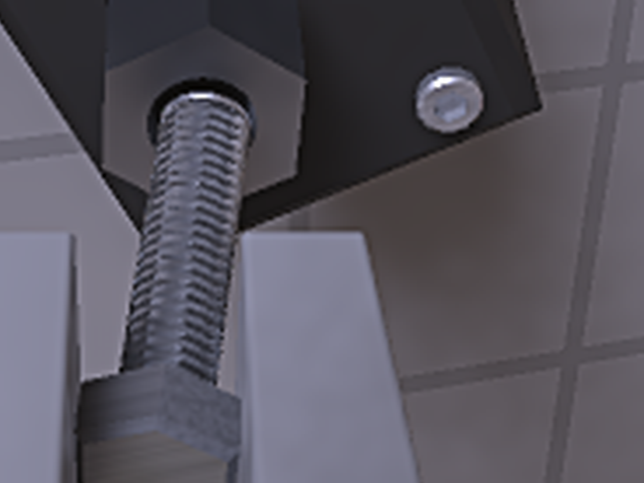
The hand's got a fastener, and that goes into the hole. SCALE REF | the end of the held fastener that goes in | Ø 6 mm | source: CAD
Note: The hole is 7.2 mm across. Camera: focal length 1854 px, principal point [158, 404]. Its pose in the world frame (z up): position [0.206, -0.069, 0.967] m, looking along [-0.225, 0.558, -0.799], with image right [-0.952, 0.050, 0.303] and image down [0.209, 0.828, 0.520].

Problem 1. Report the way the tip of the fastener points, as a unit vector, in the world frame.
[-0.42, -0.36, -0.83]
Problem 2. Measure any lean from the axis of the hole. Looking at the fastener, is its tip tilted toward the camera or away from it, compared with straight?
toward
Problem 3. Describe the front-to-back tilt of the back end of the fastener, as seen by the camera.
Leaning away from the camera
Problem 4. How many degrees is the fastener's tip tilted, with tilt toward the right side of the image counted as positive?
7.7°
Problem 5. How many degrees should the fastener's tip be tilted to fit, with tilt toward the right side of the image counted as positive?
-7.7°
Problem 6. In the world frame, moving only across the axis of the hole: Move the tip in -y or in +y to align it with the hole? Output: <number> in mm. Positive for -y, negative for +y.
-0.8
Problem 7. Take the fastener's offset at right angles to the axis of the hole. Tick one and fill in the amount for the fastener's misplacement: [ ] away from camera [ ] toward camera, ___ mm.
Toward camera, 0.8 mm
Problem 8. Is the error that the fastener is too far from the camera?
No
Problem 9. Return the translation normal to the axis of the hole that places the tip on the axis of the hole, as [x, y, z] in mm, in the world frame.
[0.2, 0.8, -0.2]
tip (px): [206, 121]
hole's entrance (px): [202, 125]
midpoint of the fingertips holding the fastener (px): [158, 346]
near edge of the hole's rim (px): [200, 77]
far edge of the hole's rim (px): [203, 170]
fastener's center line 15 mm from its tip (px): [178, 305]
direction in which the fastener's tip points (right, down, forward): [0.12, -0.82, 0.56]
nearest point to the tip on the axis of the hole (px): [202, 132]
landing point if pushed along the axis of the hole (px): [205, 114]
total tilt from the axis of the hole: 15.1°
